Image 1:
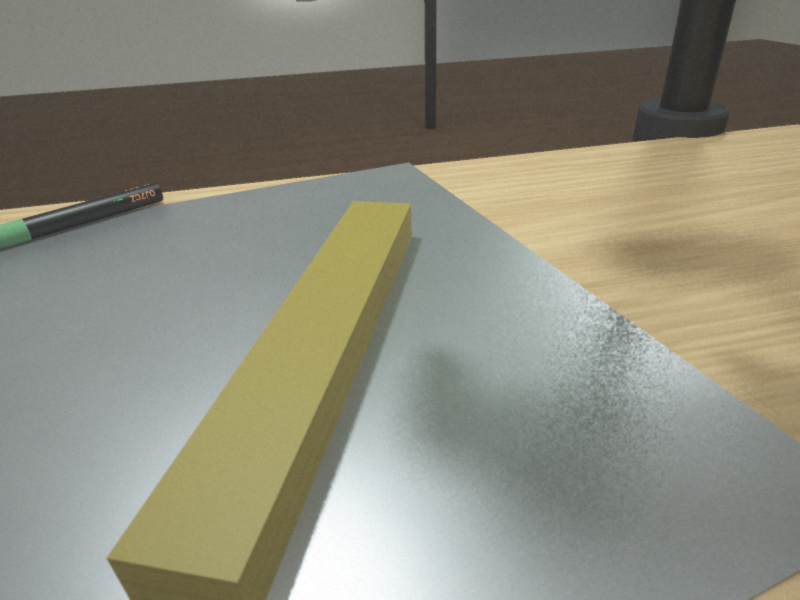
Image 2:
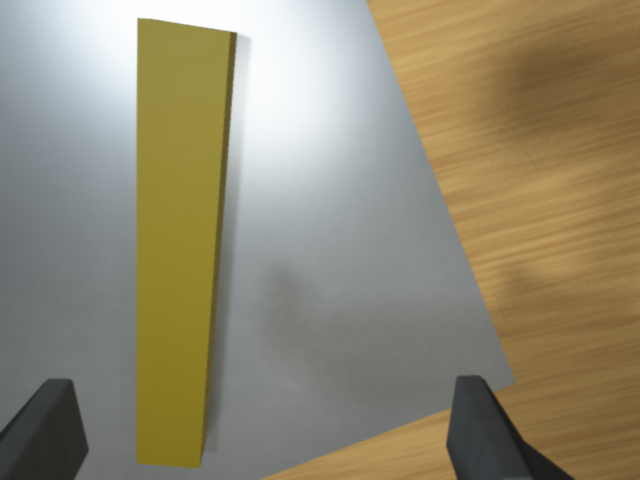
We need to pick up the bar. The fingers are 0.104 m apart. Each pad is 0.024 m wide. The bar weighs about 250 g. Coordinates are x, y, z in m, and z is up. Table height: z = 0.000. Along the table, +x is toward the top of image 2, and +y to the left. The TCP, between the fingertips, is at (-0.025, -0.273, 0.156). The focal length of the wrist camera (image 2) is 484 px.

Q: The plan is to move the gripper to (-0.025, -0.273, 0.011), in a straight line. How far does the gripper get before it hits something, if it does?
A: About 0.131 m
